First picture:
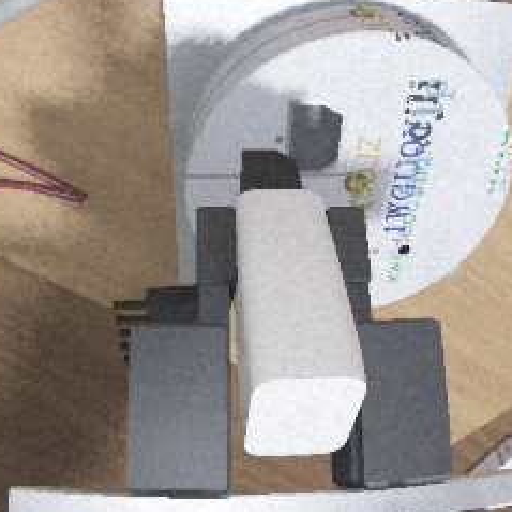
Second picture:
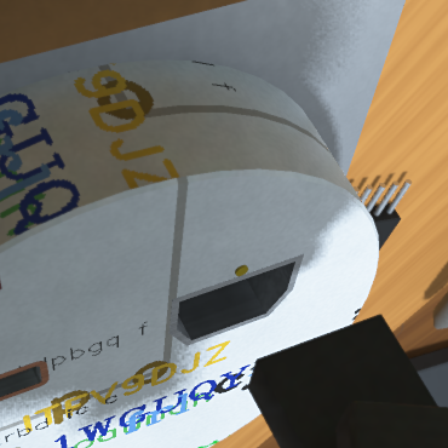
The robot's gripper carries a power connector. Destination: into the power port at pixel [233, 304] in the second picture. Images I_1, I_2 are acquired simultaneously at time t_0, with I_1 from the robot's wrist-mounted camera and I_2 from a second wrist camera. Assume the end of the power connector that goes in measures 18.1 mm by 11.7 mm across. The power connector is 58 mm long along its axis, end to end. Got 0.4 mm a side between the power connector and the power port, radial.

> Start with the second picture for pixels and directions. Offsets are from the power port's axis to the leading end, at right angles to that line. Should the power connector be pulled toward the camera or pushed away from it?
pushed
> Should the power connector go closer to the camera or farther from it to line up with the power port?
Farther
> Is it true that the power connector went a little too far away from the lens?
No
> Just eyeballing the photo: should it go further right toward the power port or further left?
It should go further left.
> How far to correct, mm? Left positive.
5.5 mm
